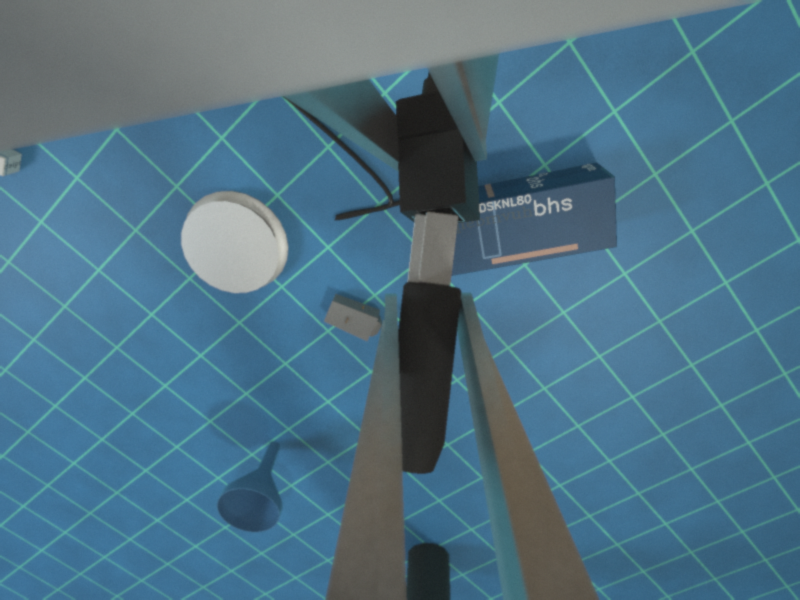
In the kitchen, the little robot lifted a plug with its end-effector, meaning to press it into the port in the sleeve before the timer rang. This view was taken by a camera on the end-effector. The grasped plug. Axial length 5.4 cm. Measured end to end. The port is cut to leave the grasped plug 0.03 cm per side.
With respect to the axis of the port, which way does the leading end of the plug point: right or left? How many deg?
Right, 9°
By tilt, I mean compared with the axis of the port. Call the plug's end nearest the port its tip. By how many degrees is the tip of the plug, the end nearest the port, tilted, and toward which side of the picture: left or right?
9° to the right
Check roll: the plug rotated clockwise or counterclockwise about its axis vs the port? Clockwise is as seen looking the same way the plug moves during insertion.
Clockwise
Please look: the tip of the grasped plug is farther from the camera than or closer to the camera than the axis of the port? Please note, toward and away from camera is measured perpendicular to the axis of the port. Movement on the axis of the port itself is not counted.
Closer
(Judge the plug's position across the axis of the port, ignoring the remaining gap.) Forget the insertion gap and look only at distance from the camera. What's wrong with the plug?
Too close to the camera.
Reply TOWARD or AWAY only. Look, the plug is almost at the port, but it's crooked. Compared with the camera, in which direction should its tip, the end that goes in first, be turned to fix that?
AWAY
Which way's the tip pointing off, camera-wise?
Toward the camera.
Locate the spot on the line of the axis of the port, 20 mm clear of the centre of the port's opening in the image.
(445, 304)
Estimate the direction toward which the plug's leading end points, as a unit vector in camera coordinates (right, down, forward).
[0.12, -0.99, 0.04]
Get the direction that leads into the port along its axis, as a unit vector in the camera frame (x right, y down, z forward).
[-0.04, -0.99, 0.11]
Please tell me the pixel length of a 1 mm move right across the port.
4.5
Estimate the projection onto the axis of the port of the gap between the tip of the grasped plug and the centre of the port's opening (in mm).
1.1 mm
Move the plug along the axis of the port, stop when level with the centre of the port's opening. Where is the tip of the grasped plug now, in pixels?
(439, 213)
